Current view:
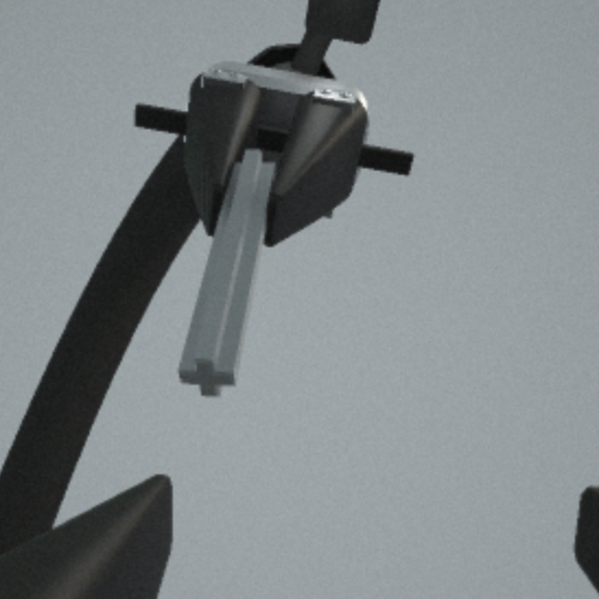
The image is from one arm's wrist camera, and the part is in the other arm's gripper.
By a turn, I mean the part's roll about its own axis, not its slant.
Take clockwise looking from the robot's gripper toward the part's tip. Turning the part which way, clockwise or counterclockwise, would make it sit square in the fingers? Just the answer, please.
counterclockwise
